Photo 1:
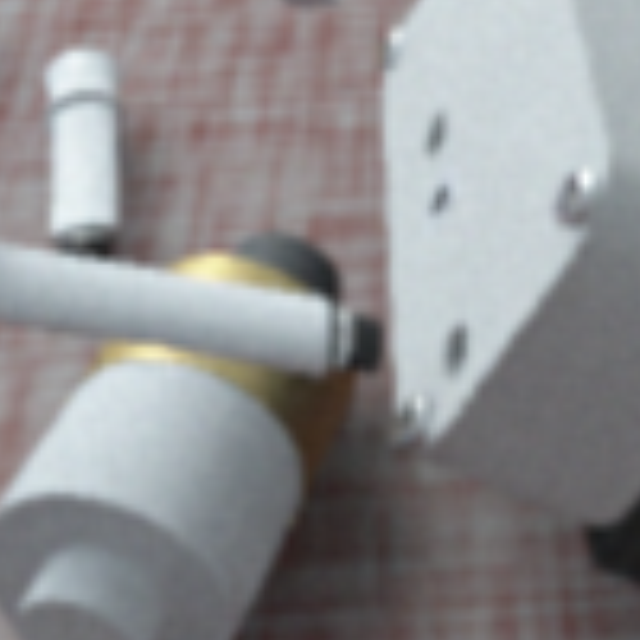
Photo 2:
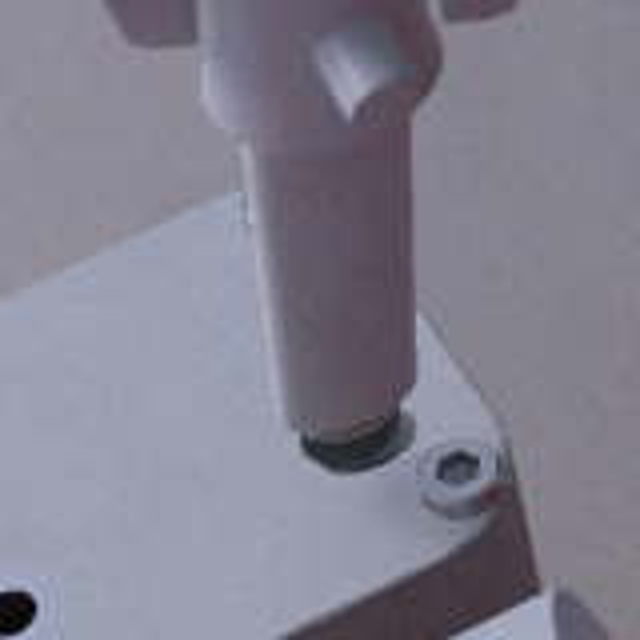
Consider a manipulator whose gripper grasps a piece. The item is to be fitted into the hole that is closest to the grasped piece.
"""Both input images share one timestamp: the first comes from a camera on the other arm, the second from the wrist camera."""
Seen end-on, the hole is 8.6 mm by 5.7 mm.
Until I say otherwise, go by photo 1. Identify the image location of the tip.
(377, 345)

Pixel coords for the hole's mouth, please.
(454, 353)

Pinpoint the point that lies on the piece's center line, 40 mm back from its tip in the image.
(33, 288)

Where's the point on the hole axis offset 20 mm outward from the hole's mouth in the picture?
(303, 290)

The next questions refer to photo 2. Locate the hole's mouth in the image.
(368, 438)

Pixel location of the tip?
(350, 433)

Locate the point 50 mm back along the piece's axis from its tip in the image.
(320, 44)

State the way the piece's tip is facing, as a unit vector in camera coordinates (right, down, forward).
[0.10, 0.54, 0.84]

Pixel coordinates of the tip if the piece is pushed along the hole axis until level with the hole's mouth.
(368, 491)

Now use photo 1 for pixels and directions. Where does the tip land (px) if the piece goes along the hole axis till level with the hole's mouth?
(433, 368)

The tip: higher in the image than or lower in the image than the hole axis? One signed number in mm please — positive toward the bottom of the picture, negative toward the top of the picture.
3

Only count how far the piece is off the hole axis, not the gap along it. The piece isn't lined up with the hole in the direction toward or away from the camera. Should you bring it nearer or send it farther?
Nearer

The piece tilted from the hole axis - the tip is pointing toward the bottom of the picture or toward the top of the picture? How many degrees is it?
up, 12°

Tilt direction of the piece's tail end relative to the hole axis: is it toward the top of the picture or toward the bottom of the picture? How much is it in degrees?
down, 12°

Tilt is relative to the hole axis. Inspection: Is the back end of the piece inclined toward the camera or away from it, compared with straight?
The back end is inclined 5° away from the camera.

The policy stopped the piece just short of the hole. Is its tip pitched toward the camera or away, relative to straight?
Its tip is pitched toward the camera.
